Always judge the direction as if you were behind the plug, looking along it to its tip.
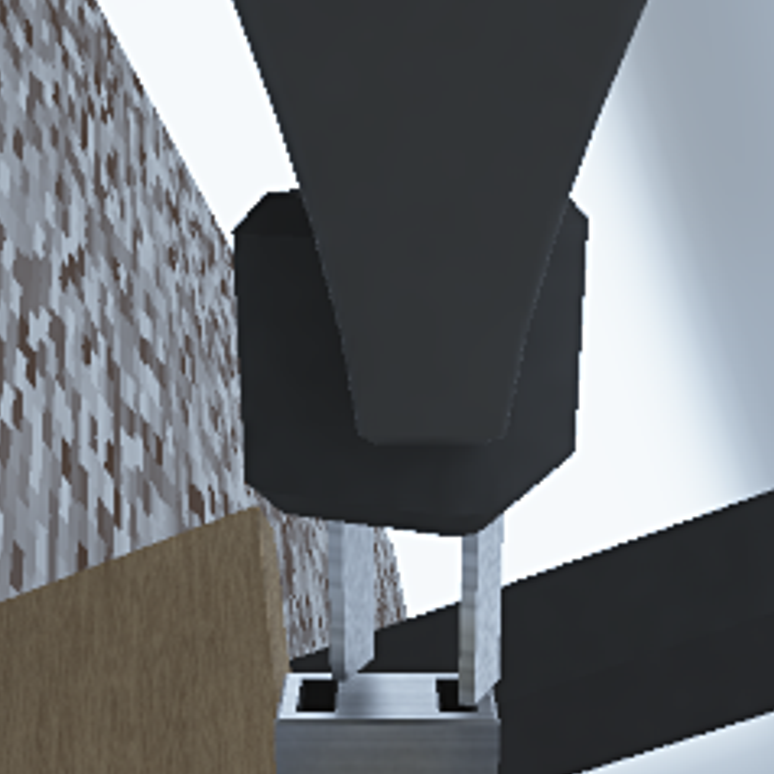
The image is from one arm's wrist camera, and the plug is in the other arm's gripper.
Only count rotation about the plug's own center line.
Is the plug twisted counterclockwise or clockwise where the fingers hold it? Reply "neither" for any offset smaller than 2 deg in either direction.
Clockwise
